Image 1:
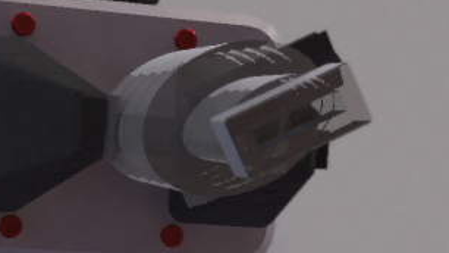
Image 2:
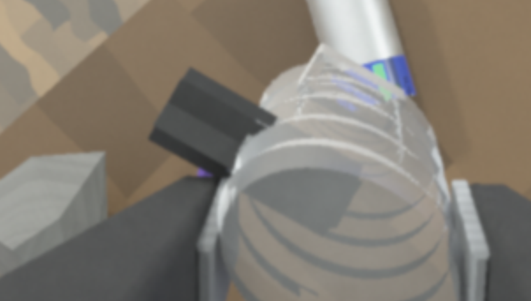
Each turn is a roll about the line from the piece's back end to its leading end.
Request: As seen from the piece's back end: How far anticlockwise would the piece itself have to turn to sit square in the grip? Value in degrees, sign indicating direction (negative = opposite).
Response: 29
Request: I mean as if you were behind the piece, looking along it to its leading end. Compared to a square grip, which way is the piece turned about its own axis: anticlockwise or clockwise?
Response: clockwise
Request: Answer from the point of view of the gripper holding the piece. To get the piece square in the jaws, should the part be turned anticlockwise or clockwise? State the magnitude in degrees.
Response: 29 degrees anticlockwise
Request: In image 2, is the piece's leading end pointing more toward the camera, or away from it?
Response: away
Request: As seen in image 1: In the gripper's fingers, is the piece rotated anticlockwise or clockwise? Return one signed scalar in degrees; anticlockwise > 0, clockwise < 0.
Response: 29
